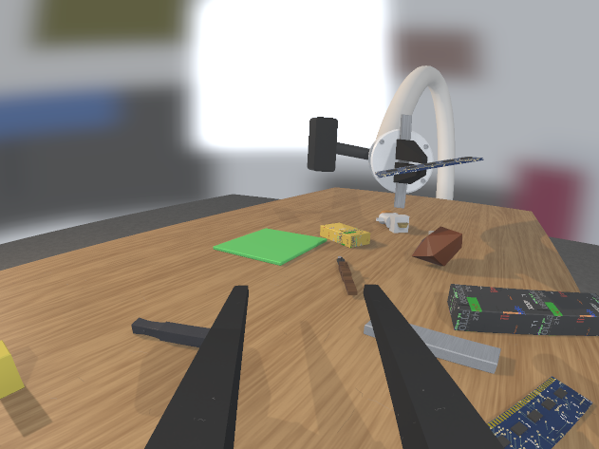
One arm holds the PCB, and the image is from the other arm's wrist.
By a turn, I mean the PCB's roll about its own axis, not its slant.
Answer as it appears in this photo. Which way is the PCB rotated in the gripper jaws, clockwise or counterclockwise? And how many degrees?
counterclockwise, 15°
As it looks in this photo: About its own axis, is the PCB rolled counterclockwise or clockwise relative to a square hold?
counterclockwise
